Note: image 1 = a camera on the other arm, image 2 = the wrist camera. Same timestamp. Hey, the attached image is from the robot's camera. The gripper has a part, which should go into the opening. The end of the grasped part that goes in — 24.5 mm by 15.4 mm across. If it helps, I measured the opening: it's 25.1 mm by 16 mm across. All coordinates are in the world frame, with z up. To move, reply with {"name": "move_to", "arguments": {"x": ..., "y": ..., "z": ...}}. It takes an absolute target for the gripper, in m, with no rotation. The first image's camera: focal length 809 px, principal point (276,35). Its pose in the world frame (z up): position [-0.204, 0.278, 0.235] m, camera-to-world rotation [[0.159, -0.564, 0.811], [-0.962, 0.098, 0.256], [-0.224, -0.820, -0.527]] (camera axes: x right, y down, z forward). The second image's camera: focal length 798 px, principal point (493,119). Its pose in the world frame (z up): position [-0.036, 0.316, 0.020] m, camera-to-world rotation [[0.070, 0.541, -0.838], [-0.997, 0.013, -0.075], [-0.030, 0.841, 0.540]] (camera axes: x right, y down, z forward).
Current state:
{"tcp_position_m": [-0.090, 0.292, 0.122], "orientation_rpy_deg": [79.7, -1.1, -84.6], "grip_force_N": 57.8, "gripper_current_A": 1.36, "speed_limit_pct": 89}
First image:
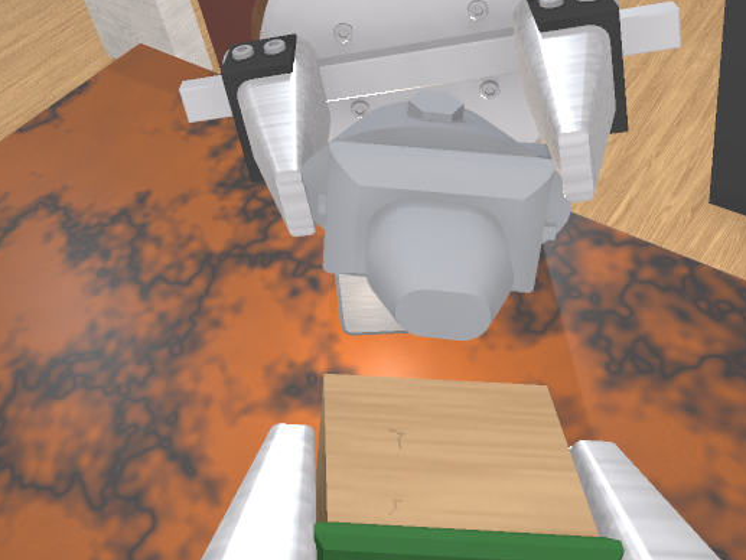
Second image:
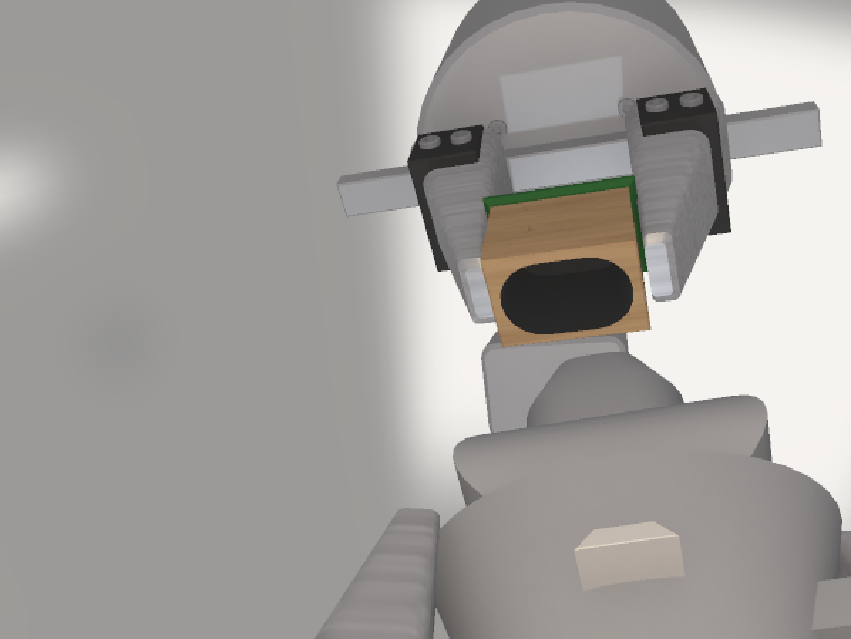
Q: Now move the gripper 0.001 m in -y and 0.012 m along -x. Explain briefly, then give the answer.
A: Now at [-0.090, 0.292, 0.122]
Move by [-0.012, -0.001, 0.000]
x: -0.090 - 0.012 = -0.102
y: 0.292 - 0.001 = 0.291
z: 0.122 + 0.000 = 0.122
Answer: {"name": "move_to", "arguments": {"x": -0.102, "y": 0.291, "z": 0.122}}
